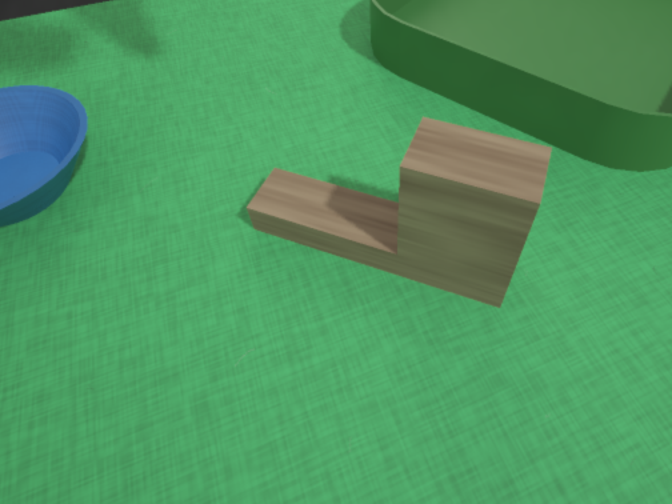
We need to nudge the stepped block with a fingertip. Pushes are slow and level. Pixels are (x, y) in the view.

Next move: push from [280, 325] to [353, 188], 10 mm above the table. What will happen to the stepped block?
It slides, and turns clockwise by about 35° (seen from above).
